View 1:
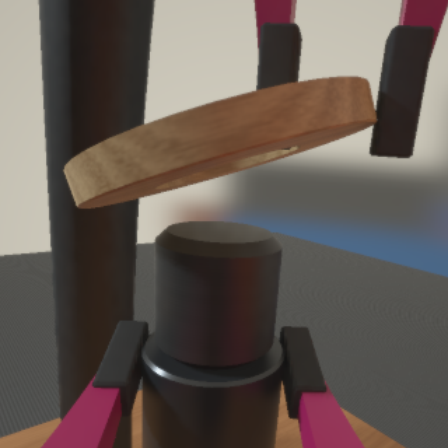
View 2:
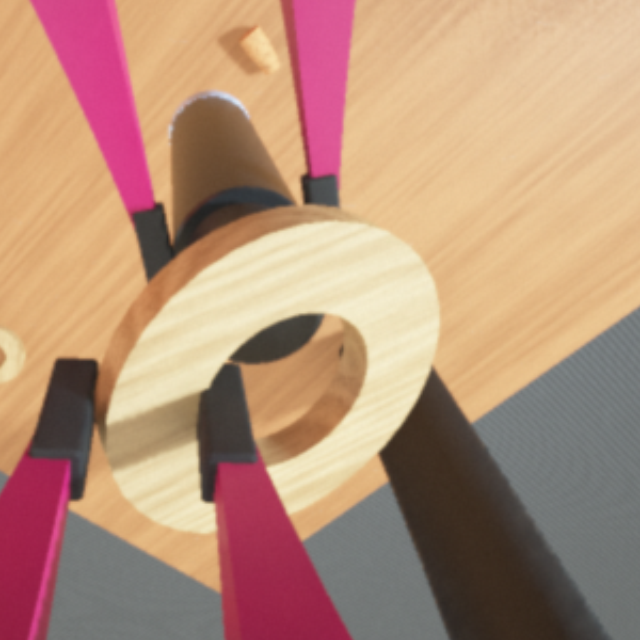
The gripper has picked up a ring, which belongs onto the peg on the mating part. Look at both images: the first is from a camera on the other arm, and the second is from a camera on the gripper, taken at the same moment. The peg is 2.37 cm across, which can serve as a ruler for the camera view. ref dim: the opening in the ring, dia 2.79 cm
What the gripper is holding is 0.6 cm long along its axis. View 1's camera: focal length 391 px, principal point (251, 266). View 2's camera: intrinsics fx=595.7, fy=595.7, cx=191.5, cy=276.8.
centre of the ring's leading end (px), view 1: (228, 168)
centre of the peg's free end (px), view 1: (220, 230)
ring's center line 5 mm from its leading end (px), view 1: (220, 141)
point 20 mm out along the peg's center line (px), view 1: (225, 116)
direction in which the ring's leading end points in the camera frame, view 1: [0.27, 0.94, 0.20]
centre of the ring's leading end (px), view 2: (267, 370)
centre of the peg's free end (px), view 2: (259, 313)
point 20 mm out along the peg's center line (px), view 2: (280, 387)
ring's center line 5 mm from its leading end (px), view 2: (283, 390)
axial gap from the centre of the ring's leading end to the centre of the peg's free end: 11.2 mm
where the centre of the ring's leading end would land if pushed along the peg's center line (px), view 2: (257, 331)
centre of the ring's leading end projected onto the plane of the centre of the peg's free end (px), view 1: (224, 227)
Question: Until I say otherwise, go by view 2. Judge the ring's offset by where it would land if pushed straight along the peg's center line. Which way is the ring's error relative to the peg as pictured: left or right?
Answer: Left
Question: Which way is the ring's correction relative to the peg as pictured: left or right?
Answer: Right
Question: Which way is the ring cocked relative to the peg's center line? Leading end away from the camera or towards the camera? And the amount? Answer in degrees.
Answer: towards, 8°
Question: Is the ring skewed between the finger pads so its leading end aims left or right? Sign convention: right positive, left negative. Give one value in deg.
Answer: -20
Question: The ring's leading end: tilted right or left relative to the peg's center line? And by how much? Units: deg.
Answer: left, 19°
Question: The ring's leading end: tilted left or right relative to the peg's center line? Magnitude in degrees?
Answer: left, 19°
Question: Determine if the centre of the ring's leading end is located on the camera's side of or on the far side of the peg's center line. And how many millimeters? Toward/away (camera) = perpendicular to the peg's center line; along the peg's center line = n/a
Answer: far side, 3.3 mm
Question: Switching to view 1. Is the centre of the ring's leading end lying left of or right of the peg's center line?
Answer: right
